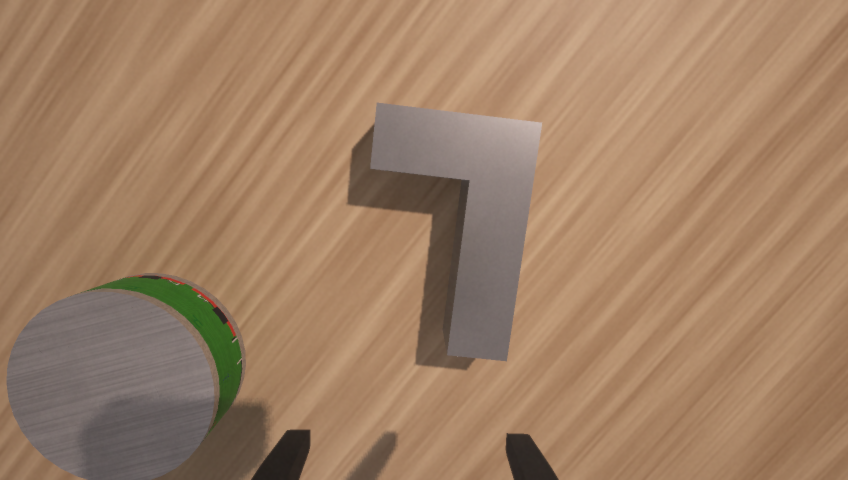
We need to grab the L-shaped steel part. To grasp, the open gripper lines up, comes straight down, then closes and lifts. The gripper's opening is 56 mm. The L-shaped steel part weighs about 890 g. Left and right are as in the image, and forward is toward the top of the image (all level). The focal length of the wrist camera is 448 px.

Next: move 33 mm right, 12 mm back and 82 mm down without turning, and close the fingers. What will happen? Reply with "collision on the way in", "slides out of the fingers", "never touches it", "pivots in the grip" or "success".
never touches it

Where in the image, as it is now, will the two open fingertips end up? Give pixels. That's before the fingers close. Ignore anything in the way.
(422, 360) and (540, 363)
